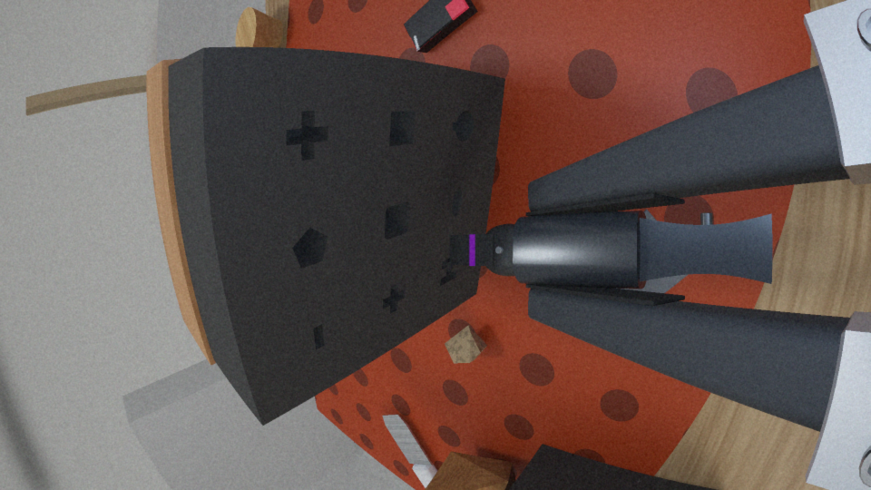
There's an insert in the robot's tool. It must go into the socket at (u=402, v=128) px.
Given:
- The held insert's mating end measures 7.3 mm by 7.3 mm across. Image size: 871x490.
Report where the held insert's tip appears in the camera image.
(458, 250)
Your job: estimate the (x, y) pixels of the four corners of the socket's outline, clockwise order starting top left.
(391, 111), (415, 111), (413, 144), (389, 146)
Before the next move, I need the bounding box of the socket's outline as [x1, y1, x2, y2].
[389, 111, 415, 146]
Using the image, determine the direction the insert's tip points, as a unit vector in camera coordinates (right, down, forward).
[-0.73, 0.01, 0.68]
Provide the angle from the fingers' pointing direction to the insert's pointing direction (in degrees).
27 degrees
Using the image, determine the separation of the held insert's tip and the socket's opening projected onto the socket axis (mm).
13.2 mm
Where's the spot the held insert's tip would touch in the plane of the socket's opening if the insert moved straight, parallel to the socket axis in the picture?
(419, 234)
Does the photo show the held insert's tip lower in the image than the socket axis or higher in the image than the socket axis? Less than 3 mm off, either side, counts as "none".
lower
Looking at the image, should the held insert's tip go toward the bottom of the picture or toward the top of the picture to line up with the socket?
up
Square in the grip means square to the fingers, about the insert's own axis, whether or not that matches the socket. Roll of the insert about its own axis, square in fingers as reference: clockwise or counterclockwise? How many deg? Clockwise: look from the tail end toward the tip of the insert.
0 degrees
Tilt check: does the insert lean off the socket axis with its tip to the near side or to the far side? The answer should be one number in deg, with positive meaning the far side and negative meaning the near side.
+9
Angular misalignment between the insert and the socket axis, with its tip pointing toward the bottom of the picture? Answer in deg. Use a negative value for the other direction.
+18
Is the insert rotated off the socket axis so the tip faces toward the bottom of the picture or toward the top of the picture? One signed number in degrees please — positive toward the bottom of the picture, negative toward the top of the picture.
+18
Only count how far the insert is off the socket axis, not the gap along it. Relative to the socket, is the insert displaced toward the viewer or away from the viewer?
Away from the viewer
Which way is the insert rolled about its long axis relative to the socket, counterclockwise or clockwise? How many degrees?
clockwise, 16 degrees
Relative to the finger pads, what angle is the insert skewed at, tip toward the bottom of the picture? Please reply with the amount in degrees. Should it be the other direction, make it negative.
0
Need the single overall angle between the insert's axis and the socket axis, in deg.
20 degrees
